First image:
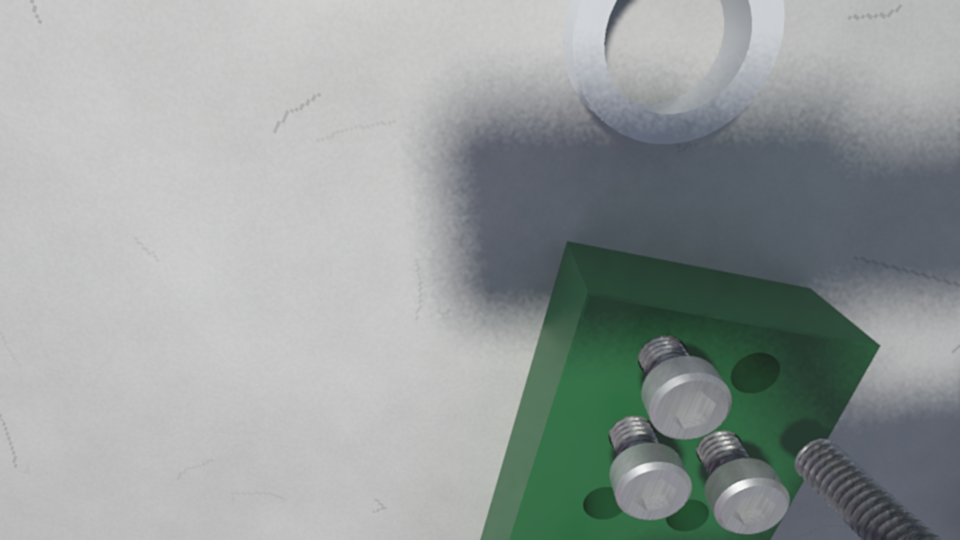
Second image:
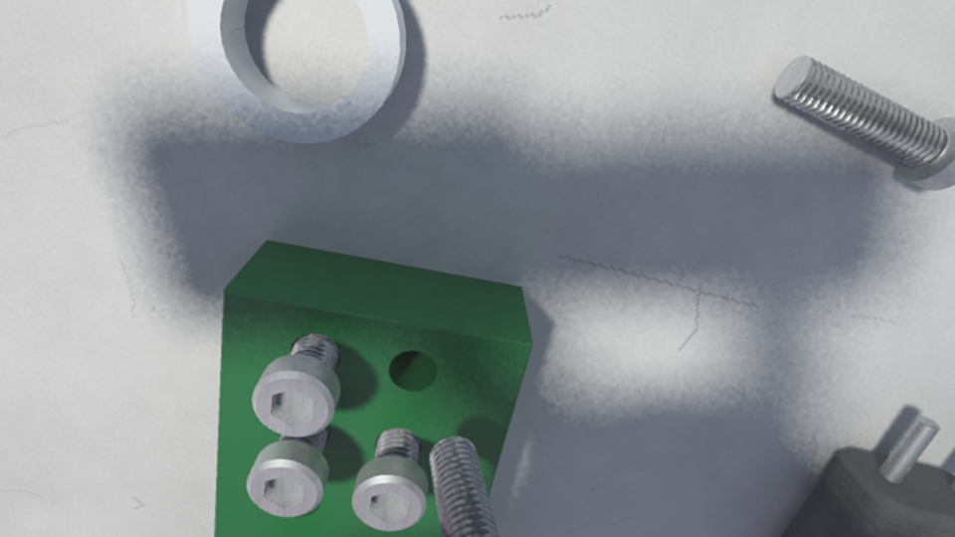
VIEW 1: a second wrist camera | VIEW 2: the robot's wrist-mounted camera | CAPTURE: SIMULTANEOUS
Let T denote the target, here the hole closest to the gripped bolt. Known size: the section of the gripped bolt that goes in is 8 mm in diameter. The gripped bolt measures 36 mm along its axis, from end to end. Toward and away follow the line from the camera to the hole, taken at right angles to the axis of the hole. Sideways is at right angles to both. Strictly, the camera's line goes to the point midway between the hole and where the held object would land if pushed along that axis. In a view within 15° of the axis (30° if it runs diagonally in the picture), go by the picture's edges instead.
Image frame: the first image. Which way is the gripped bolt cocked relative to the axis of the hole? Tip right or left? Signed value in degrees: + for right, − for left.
-8
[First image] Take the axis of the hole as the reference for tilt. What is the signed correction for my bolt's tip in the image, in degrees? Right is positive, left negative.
8°
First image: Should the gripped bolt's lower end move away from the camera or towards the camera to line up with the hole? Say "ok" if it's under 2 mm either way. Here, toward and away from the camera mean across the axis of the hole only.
Towards
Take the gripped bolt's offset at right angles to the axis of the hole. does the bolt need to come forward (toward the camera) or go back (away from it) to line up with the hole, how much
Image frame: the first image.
forward, 11.8 mm
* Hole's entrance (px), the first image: (755, 373)
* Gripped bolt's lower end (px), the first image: (814, 456)
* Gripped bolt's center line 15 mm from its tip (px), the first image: (887, 527)
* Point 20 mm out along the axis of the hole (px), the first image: (816, 452)
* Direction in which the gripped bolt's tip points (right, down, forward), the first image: [-0.18, -0.39, 0.90]
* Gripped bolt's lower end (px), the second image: (452, 454)
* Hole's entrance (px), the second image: (413, 371)
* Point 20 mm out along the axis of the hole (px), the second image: (401, 449)
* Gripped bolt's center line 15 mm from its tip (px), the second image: (467, 524)
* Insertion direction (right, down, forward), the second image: [-0.02, -0.41, 0.91]
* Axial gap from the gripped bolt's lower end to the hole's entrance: 10.5 mm
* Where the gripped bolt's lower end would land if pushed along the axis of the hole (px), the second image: (453, 414)
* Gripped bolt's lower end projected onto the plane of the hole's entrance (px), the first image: (783, 416)
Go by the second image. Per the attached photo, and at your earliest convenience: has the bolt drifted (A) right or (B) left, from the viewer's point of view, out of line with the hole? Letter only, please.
A
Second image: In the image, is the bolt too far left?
No
